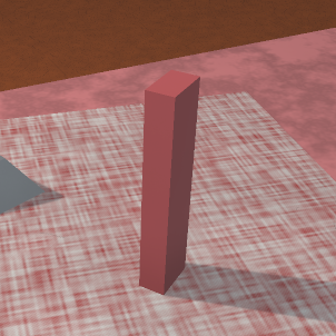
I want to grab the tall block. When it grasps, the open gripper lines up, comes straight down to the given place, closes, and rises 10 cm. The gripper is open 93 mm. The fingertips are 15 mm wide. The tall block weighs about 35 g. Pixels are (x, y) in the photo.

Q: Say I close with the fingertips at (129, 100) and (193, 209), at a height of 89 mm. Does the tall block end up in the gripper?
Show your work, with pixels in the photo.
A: Way in: clear.
The fingers overlap it by 21 mm from their tips.
They only catch its edge, so the first finger pushes it aside.
Answer: No
